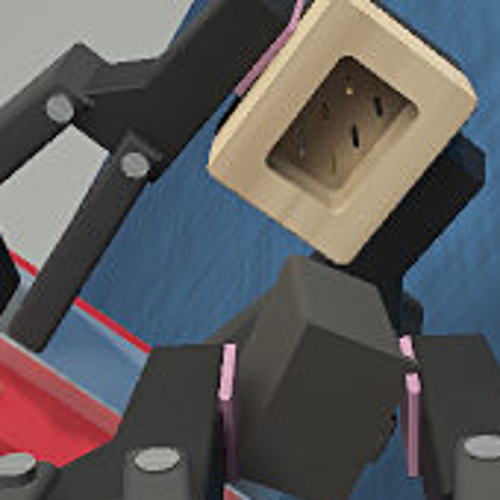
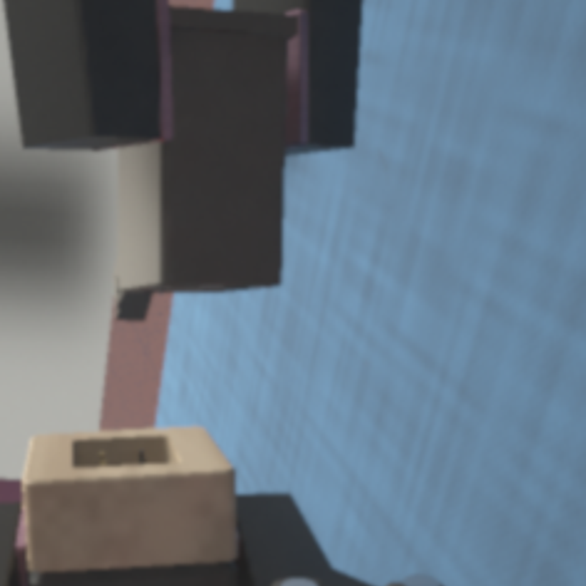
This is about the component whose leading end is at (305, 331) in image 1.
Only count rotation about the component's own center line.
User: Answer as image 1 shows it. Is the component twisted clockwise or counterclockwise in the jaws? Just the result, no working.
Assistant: clockwise
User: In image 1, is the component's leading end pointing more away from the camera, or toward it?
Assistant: away
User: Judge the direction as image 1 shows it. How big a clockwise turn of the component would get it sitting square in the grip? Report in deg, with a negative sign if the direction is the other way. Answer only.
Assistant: -27
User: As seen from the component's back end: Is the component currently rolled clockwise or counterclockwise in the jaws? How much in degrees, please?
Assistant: 27° clockwise
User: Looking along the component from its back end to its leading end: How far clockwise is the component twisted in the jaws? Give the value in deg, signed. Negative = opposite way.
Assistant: 27
